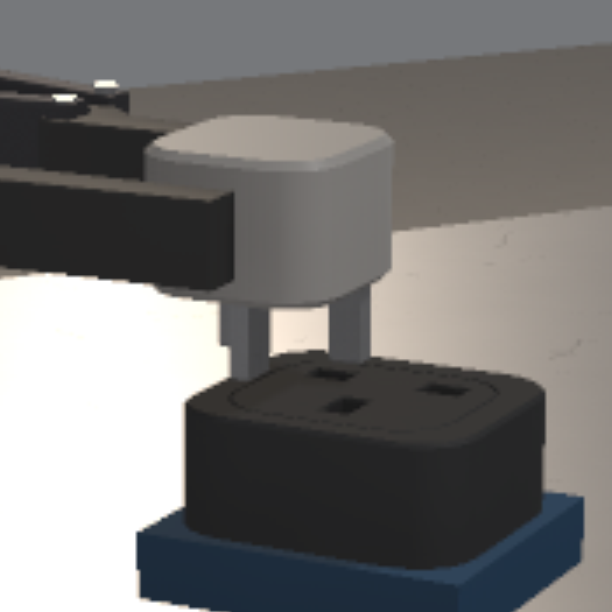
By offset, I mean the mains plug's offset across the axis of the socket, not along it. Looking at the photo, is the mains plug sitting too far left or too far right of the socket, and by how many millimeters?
Too far left, 16.6 mm
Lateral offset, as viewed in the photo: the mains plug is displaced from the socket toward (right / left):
Left
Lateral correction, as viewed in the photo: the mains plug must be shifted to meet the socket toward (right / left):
Right
